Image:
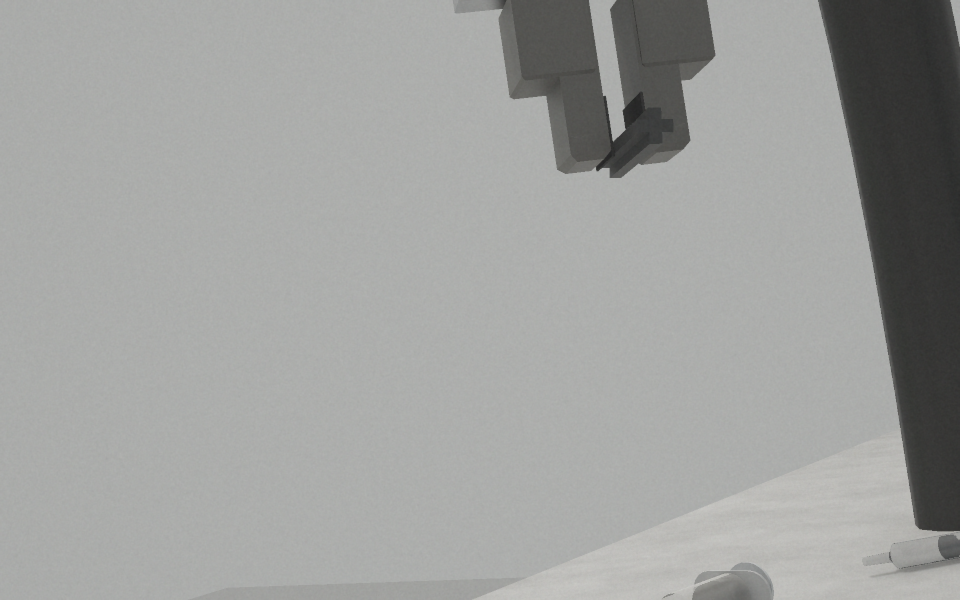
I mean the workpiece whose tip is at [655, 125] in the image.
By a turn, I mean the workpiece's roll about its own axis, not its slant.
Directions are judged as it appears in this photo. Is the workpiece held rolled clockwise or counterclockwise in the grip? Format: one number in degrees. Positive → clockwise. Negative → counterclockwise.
6.2
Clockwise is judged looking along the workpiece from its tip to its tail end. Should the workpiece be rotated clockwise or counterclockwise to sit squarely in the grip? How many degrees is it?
6.2 deg counterclockwise
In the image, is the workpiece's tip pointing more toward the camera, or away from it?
toward
